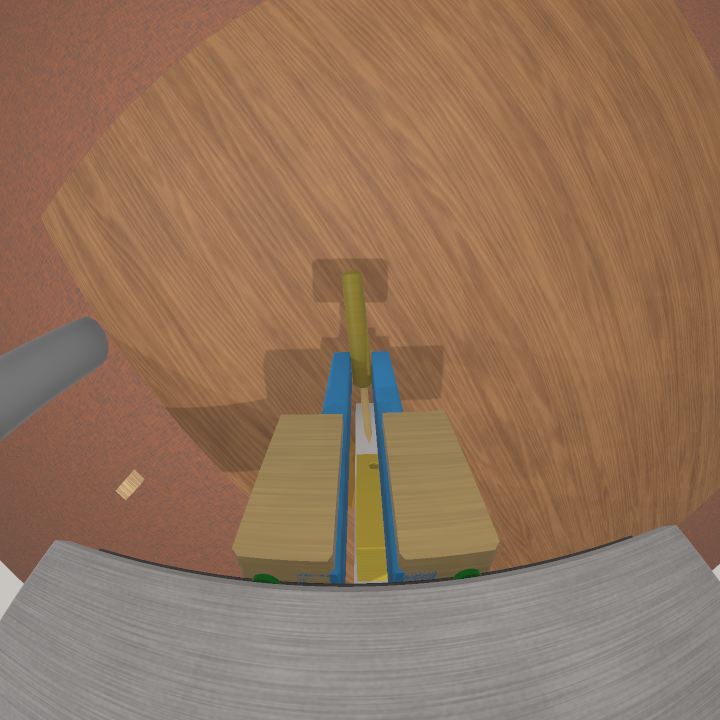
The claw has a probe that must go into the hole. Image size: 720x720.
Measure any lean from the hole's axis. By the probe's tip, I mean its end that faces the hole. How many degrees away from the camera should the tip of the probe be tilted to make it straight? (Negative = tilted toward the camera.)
9°
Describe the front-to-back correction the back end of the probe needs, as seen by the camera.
Leaning toward the camera
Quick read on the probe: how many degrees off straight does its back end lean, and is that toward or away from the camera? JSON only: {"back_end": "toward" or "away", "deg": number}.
{"back_end": "away", "deg": 9}
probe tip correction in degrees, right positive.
-5
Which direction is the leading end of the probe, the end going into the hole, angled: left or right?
right
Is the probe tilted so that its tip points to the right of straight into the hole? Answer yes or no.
yes
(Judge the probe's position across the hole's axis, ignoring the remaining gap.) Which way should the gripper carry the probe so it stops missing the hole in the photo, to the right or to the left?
It should carry it to the right.
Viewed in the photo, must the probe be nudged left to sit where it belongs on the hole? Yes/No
No
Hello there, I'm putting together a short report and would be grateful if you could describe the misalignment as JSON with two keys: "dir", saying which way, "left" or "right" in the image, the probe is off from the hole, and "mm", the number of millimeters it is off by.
{"dir": "left", "mm": 2.4}
